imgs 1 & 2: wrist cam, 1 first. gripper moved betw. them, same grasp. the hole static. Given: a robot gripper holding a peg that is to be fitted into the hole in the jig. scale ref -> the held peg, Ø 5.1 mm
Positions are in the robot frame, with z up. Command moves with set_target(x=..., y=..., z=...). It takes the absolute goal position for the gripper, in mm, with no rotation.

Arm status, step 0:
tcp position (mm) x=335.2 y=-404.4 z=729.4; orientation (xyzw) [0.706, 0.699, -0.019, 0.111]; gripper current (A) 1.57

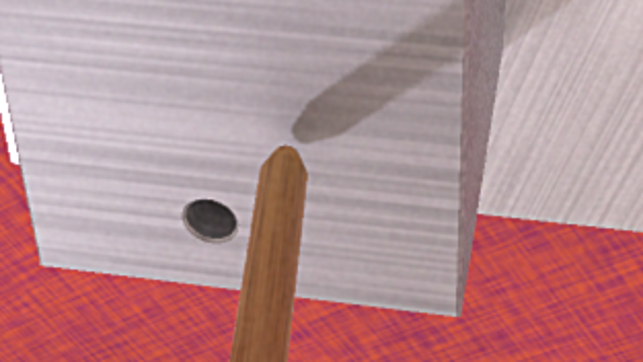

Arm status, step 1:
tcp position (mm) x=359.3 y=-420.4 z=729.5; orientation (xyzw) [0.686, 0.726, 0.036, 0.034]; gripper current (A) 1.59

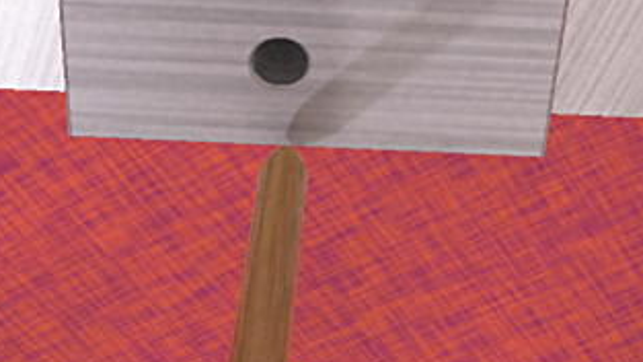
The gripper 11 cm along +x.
set_target(x=469.3, y=-420.4, z=729.5)
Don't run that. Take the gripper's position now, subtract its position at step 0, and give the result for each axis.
x=24.1 y=-16.0 z=0.1
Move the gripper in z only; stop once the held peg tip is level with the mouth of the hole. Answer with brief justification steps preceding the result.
Now at x=359.3 y=-420.4 z=729.5
Move by x=0.0 y=0.0 z=-1.9
x: 359.3 + 0.0 = 359.3
y: -420.4 + 0.0 = -420.4
z: 729.5 - 1.9 = 727.6
=> set_target(x=359.3, y=-420.4, z=727.6)
